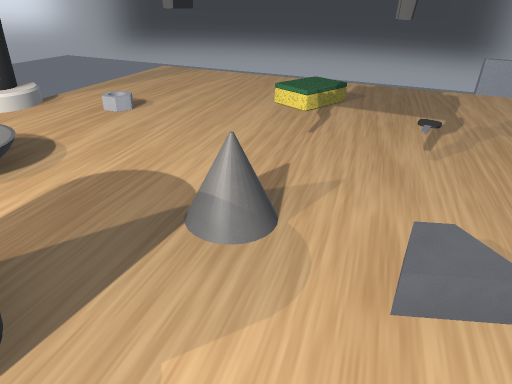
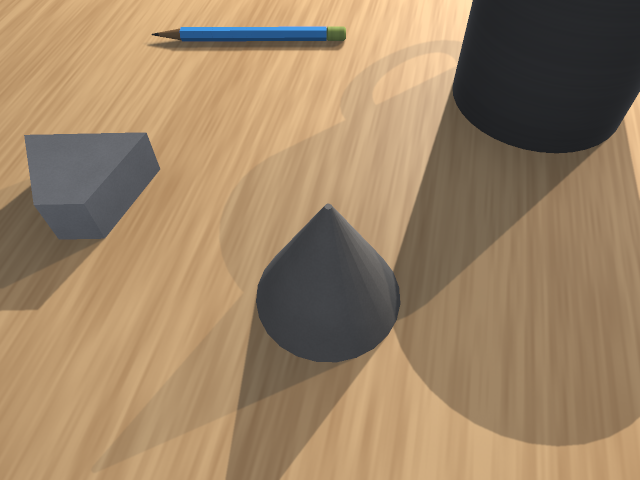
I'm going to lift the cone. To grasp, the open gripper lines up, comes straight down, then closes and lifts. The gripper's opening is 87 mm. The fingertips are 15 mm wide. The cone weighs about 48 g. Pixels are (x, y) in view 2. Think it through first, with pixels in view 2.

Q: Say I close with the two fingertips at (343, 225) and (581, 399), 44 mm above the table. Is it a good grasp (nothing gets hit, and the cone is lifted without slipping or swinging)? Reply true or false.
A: Way in: a finger hits the cone at (331, 208).
Answer: false
